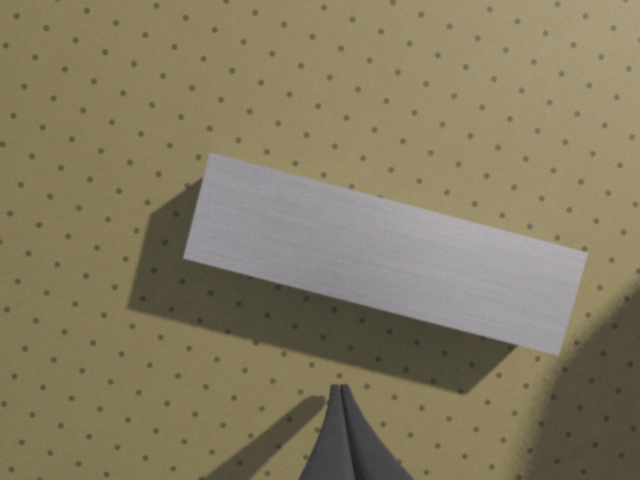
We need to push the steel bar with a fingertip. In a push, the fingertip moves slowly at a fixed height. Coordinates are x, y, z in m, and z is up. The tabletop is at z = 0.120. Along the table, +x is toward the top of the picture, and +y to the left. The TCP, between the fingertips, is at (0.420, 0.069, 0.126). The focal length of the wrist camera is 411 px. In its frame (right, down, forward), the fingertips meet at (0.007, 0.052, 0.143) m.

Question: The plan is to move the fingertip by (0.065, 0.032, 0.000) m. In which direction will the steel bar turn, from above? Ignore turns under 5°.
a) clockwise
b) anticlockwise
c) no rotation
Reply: a

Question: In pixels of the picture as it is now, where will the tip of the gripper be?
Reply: (246, 201)

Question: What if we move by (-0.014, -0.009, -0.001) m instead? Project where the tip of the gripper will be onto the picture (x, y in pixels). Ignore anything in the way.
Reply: (365, 427)
